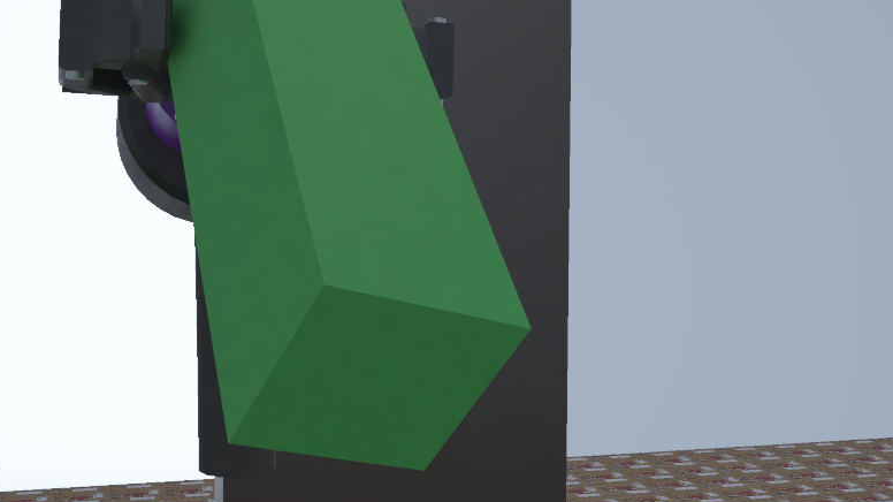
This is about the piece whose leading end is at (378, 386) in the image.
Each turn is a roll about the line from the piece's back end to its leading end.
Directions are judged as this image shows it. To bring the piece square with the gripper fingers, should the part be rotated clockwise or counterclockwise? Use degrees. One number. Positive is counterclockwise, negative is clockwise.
16.9

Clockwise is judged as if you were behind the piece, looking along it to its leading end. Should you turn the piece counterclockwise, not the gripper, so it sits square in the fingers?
No

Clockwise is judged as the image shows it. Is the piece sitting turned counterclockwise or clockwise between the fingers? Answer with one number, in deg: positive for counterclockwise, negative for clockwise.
-16.9

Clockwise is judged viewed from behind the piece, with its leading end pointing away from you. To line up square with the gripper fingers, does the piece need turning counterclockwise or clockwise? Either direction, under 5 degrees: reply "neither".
Clockwise
